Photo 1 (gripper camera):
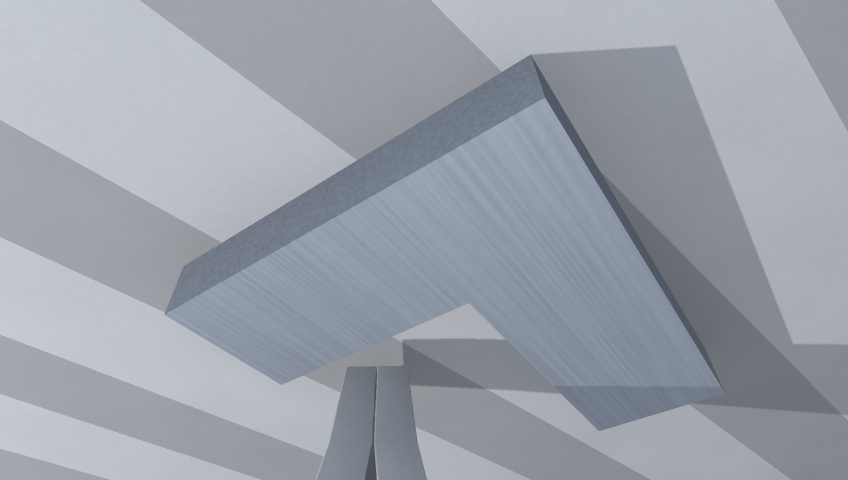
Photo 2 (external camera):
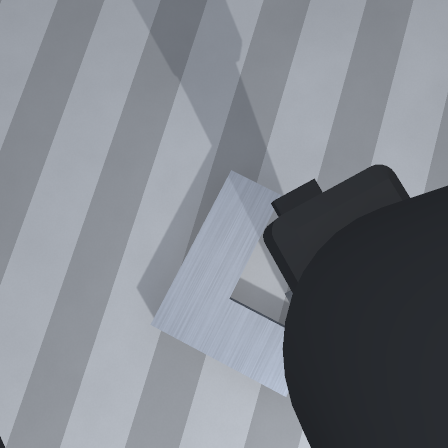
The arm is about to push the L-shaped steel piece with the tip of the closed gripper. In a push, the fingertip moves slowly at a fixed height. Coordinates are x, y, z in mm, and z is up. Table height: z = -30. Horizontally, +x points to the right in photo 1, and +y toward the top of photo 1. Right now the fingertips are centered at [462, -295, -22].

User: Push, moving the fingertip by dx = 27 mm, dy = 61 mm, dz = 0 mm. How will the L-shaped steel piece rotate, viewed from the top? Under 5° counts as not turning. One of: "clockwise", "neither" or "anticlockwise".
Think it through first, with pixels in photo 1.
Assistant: The push goes from [379, 389] to [538, 171].
In photo 1, it goes mostly up.
The center of mass is at [488, 288]. Projected to the push's height, it's at [489, 295].
The push's line passes left of the center of mass.
Pushing up, left of the center of mass, turns it clockwise.
Answer: clockwise

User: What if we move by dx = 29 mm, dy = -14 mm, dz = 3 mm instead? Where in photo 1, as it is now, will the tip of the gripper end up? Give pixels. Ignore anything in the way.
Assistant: [501, 429]
